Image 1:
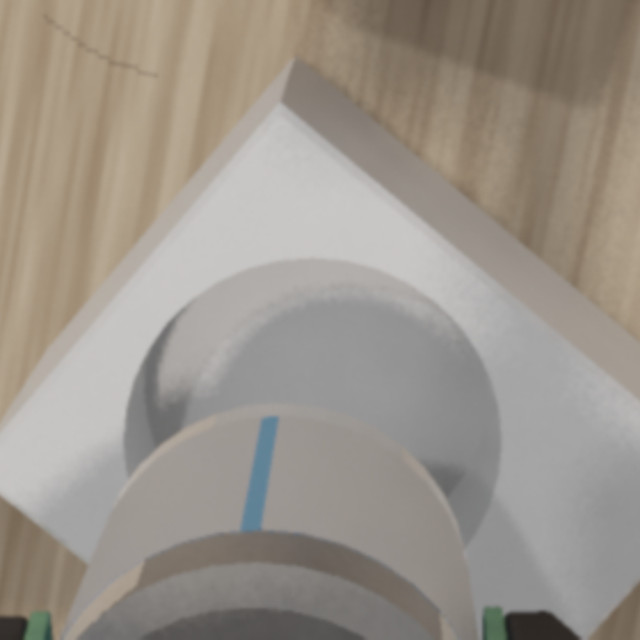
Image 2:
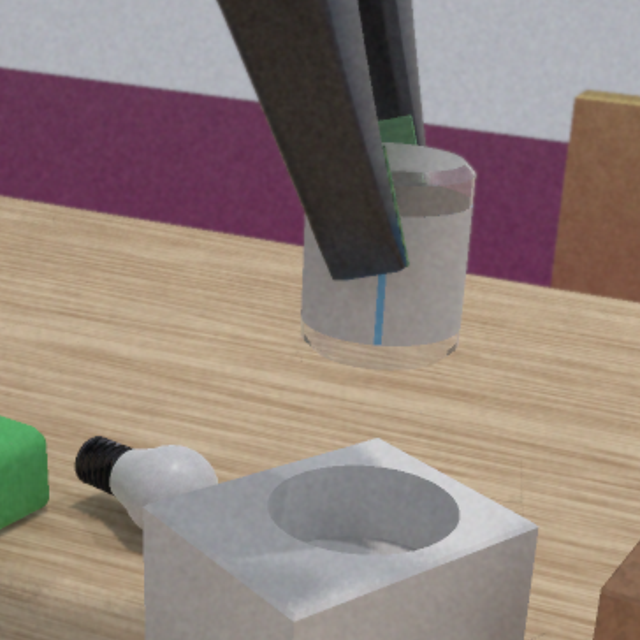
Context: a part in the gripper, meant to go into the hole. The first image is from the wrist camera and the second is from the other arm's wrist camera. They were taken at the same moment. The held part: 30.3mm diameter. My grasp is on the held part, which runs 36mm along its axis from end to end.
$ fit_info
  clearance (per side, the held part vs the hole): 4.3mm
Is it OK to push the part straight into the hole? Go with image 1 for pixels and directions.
Yes. It's lined up and straight, so guide it straight in.
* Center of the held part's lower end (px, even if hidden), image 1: [283, 572]
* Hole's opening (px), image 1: [312, 443]
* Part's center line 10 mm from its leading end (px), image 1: [277, 625]
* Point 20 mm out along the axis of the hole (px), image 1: [307, 516]
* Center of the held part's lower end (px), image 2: [379, 345]
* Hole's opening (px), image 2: [364, 507]
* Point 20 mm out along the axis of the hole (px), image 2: [369, 415]
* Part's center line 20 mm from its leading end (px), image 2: [386, 243]
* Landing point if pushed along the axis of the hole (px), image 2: [368, 504]
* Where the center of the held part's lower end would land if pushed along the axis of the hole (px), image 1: [297, 436]
